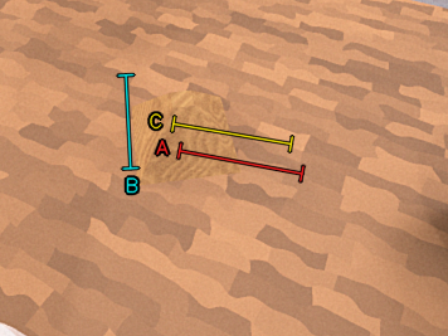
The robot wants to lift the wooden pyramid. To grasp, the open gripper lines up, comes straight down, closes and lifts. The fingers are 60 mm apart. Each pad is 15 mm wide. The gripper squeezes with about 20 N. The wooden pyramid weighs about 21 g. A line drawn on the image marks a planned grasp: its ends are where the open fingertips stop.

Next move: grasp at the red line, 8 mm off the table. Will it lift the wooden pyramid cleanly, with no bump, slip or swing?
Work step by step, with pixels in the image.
Open fingertips: (179, 150) and (301, 173)
Way in: a finger hits the wooden pyramid at (172, 109).
Answer: No
